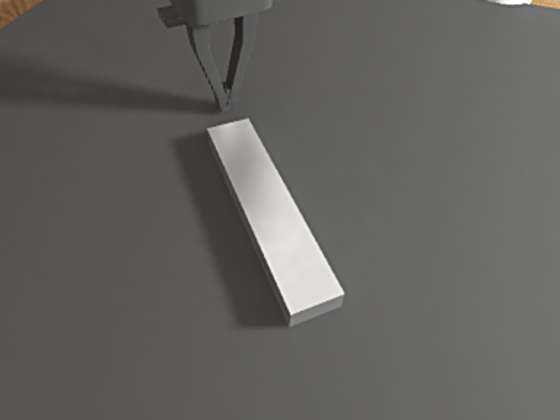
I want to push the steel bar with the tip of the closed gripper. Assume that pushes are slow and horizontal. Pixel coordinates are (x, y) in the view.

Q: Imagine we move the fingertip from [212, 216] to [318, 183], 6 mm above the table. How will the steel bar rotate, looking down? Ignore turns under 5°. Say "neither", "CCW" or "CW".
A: CW
